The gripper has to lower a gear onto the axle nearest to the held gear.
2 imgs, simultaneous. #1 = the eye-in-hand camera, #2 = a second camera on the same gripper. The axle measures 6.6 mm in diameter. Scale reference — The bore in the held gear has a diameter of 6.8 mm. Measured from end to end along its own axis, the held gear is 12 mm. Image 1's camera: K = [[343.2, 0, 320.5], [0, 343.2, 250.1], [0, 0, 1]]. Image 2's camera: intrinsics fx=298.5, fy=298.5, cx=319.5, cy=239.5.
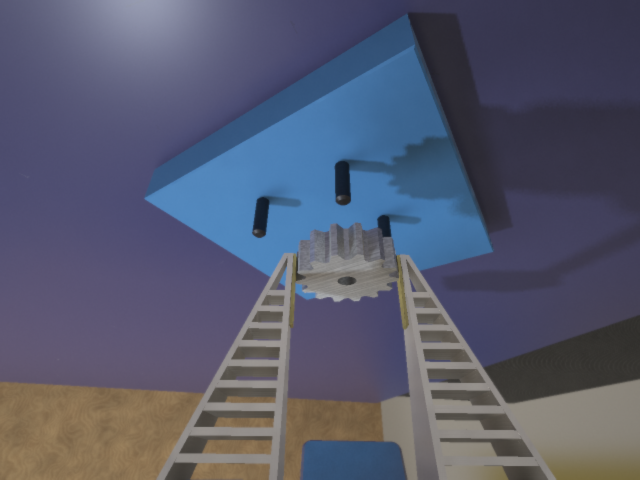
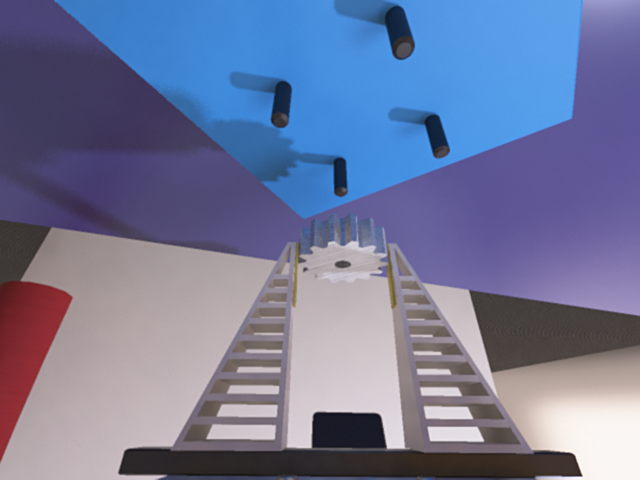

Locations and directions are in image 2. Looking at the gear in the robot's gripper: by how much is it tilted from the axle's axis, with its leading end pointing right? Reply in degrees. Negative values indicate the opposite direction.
0
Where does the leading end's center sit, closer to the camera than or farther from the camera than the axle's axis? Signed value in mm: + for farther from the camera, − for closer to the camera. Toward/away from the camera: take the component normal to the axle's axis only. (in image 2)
0.6
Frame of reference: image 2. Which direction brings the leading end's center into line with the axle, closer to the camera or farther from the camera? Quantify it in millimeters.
closer, 0.6 mm
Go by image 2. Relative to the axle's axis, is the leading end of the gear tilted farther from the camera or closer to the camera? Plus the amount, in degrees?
0 degrees
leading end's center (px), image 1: (345, 251)
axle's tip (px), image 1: (343, 202)
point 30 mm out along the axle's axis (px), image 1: (345, 265)
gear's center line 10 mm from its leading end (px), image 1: (346, 274)
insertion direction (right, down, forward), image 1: [0.01, -0.85, 0.53]
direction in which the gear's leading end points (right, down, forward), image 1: [0.00, -0.85, 0.53]
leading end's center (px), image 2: (342, 238)
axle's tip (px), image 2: (340, 194)
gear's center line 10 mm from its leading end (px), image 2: (342, 259)
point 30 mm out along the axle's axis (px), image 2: (342, 249)
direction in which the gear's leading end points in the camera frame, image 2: [0.02, -0.85, 0.53]
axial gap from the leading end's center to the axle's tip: 24.5 mm
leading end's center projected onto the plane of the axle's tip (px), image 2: (340, 194)
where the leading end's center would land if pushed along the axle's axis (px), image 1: (343, 201)
